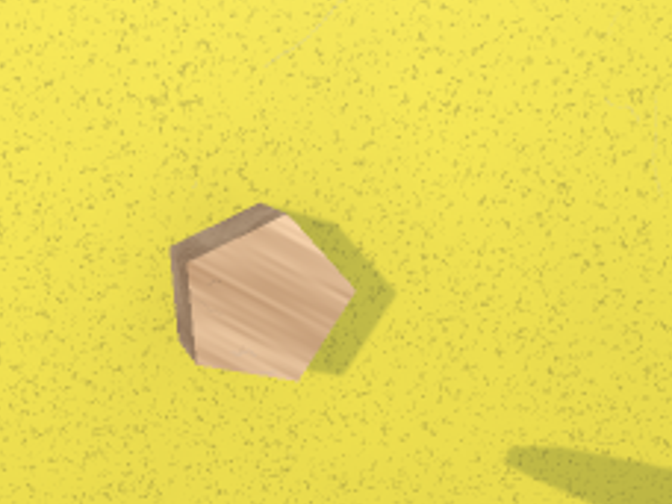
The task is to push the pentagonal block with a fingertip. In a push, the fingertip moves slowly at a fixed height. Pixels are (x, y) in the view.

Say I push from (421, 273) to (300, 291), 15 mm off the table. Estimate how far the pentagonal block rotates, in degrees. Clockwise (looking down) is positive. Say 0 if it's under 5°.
0
